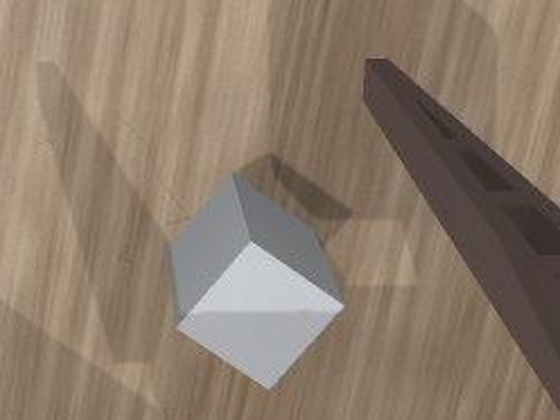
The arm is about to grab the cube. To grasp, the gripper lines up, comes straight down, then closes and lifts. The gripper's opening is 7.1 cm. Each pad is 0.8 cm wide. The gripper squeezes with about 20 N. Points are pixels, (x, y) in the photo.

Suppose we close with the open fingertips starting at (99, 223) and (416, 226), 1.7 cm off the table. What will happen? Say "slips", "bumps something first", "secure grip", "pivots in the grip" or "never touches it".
slips
